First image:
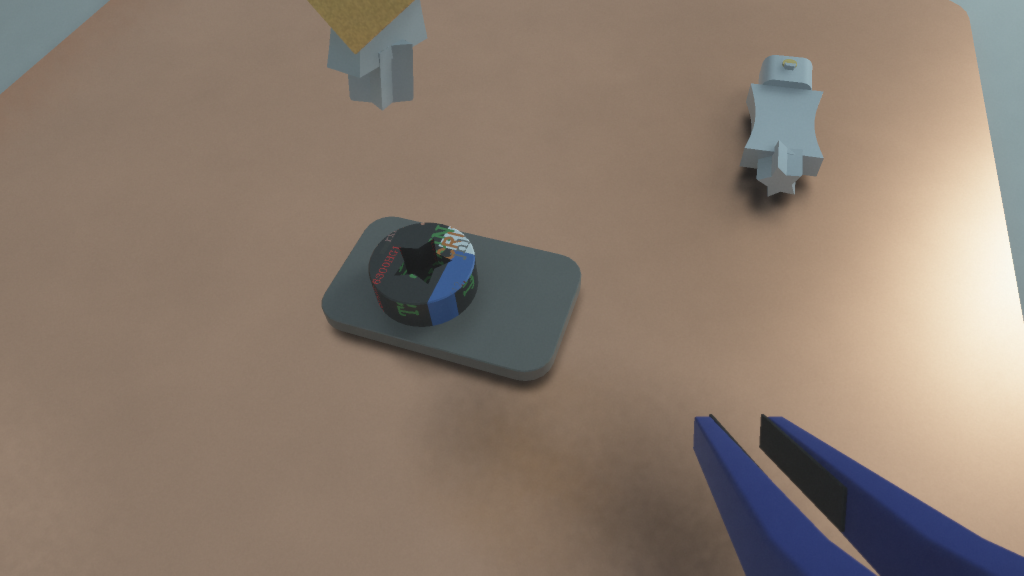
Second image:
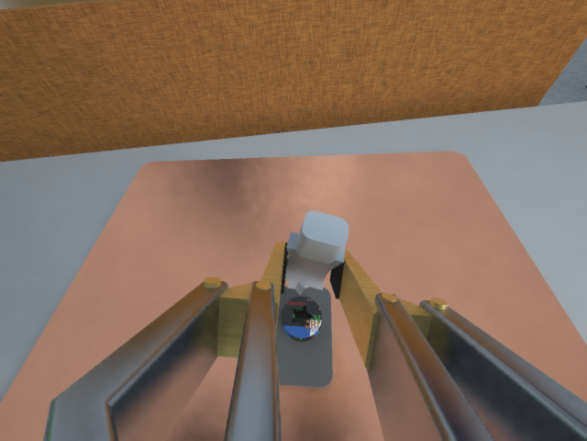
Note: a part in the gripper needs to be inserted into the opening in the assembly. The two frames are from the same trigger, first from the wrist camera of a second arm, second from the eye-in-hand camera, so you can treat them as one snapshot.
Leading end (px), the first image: (381, 96)
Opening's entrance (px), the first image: (421, 260)
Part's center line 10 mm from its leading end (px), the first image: (379, 55)
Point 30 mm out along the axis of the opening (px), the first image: (404, 190)
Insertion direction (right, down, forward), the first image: [0.05, 0.61, 0.79]
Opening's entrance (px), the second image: (301, 315)
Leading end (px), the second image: (298, 283)
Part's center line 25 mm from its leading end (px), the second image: (306, 267)
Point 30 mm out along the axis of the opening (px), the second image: (300, 302)
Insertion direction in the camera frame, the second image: [0.06, 0.62, 0.78]
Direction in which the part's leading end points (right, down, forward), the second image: [-0.16, 0.55, 0.82]
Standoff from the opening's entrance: 60.8 mm
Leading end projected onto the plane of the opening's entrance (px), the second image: (301, 316)
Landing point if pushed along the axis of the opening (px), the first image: (421, 260)
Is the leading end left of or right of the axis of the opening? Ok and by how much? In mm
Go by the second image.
0.0 mm
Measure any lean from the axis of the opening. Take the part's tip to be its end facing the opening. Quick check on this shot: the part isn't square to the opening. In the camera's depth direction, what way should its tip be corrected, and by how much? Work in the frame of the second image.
Toward the camera, 5°
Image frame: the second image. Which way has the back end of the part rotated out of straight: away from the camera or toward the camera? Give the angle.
Toward the camera, 5°
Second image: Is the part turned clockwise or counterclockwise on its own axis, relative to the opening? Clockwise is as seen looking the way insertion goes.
Clockwise
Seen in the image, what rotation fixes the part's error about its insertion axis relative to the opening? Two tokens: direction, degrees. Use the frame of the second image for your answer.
anticlockwise 8
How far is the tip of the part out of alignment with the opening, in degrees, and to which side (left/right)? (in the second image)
12 degrees, left
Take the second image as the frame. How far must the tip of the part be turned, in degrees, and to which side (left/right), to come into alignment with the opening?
12 degrees, right
